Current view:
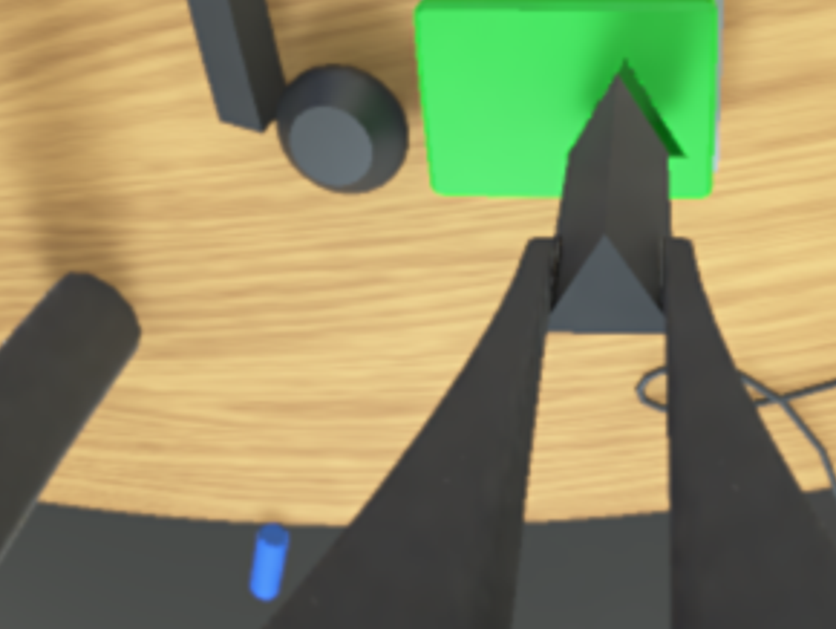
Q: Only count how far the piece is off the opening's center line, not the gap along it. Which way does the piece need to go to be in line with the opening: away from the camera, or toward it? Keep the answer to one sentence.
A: It needs to go away from the camera.

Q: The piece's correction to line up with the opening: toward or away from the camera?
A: Away

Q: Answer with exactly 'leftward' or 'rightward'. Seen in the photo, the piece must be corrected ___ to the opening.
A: rightward

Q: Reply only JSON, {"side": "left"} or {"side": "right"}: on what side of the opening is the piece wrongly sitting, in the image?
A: {"side": "left"}
